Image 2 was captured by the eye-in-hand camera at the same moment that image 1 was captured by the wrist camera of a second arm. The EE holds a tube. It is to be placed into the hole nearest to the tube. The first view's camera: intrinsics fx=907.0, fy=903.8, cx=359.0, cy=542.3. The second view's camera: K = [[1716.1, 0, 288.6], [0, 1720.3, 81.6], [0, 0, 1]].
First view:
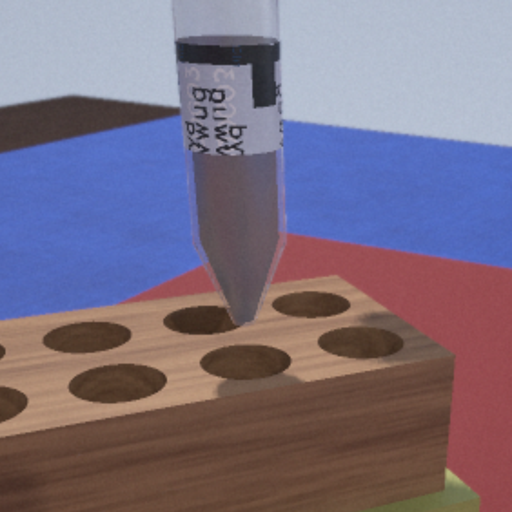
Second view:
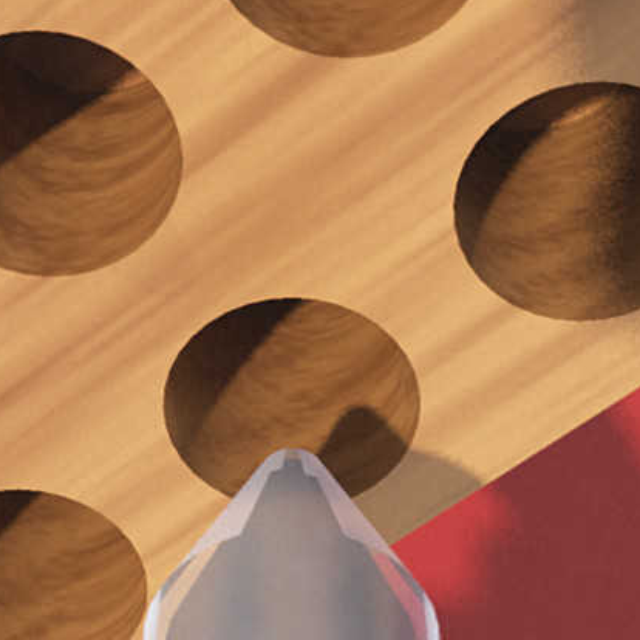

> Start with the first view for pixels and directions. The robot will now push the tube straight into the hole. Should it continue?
Yes. It's lined up and straight, so guide it straight in.
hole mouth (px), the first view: [245, 361]
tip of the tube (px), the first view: [244, 322]
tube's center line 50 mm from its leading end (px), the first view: [230, 91]
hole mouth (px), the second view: [291, 407]
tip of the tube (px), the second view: [292, 474]
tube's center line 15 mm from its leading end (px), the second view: [291, 605]
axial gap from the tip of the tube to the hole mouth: 9.8 mm
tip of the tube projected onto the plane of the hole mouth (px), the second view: [292, 403]
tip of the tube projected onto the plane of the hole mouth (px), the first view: [246, 360]
